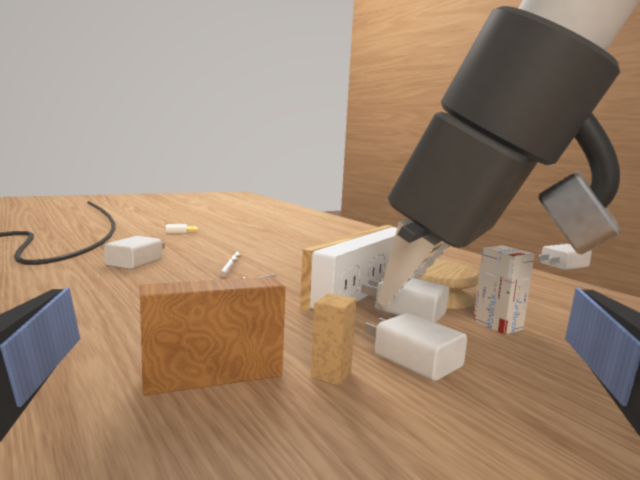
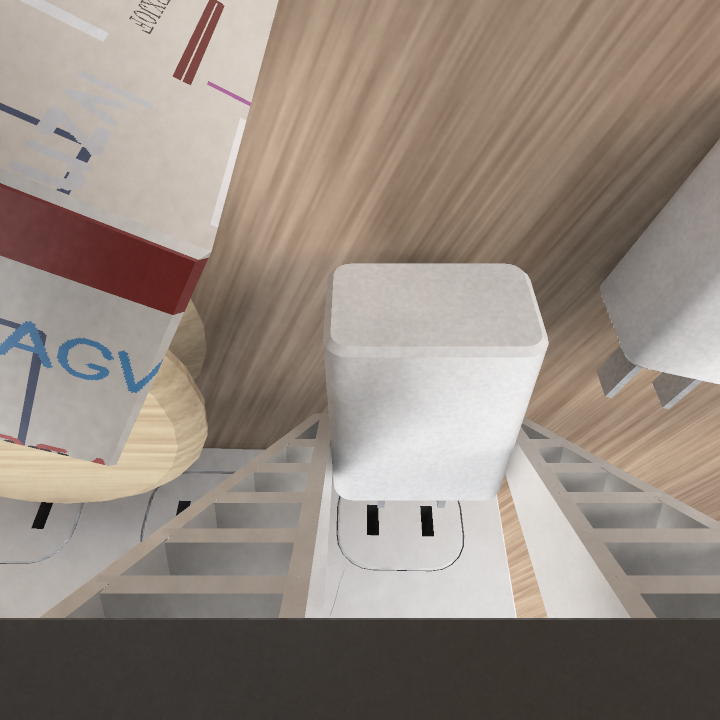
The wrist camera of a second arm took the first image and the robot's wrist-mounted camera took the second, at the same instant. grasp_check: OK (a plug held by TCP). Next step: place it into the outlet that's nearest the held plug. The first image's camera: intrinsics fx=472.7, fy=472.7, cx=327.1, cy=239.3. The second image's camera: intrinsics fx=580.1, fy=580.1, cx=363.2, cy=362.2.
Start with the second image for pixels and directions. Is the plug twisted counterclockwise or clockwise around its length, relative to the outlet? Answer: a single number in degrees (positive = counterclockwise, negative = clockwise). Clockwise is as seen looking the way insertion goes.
0

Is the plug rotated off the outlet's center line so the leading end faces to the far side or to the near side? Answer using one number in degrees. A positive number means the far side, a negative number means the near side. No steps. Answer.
-2

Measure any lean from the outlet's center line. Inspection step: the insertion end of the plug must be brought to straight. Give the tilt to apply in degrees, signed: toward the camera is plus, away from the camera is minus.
-2°

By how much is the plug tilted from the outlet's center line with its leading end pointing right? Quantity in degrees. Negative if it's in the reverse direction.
3

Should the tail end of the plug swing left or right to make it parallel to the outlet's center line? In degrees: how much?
Right, 3°

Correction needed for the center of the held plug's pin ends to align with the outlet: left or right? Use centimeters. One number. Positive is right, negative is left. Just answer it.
-0.10
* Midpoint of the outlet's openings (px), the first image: (350, 282)
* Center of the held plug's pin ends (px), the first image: (365, 285)
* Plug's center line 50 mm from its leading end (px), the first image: (433, 303)
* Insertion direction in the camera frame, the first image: [-0.85, -0.16, 0.51]
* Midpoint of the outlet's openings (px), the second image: (399, 520)
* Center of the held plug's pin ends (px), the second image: (410, 495)
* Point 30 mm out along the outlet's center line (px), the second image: (414, 452)
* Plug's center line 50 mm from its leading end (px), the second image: (429, 330)
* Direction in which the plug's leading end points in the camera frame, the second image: [0.00, 0.68, 0.74]
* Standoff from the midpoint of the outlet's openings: 1.28 cm
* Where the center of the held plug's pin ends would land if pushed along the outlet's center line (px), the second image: (404, 521)
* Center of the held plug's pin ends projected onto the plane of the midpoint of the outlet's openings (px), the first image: (349, 282)

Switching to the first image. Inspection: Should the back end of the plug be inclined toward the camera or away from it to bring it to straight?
The back end should be inclined 3° toward the camera.

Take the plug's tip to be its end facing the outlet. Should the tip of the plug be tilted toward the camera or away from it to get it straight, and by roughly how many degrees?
Away from the camera, 3°

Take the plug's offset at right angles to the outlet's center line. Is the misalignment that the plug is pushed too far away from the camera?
No
